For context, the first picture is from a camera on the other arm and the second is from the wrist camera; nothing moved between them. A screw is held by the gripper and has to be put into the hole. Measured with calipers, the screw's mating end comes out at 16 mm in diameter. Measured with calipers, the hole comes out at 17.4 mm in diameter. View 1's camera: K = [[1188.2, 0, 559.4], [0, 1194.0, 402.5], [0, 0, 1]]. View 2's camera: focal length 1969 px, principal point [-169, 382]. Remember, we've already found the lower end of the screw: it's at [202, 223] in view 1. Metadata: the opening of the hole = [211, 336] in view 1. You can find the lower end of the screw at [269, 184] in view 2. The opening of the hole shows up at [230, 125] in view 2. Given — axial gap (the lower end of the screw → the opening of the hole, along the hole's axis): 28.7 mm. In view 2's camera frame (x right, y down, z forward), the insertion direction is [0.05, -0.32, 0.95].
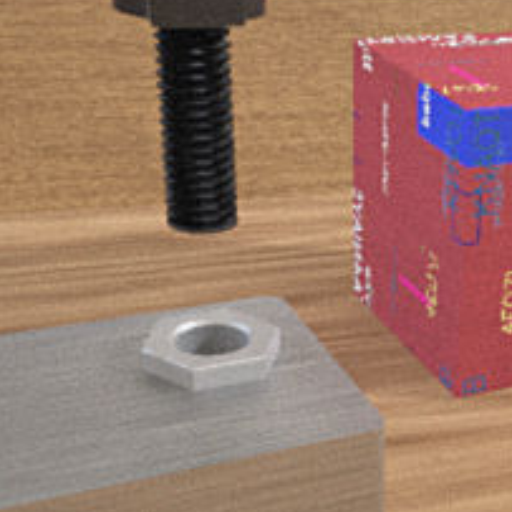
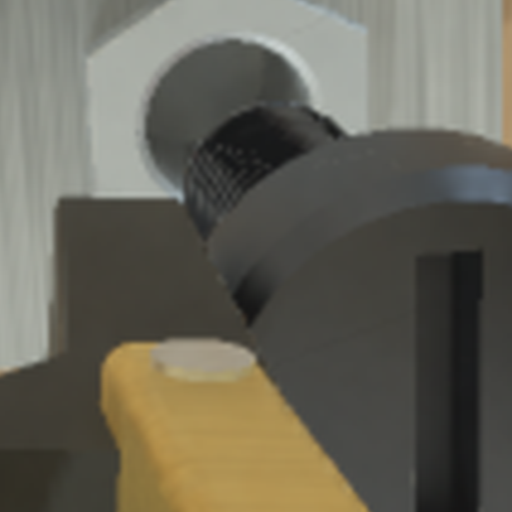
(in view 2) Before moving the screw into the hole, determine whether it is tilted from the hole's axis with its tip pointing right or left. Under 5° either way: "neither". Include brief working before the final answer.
Tip at [269, 184]
50 mm back along its center line: [409, 366]
If it were straight, that would be at [394, 355]
The difference has a component of 16.0 px right
At about 15.4 px/mm, that's 16.0 / 15.4 = 1.0 mm
Its back end leans asin(1.0 / 50) = 1° that way, so its tip points left
Answer: neither
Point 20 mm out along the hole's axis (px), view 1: [206, 258]
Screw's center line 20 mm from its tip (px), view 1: [197, 134]
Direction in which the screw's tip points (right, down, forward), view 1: [-0.09, 0.88, 0.47]
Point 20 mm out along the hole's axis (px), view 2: [261, 166]
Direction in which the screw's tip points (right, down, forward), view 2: [0.03, -0.33, 0.94]
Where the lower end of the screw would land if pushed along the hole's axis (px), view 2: [223, 122]
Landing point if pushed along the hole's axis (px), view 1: [210, 338]
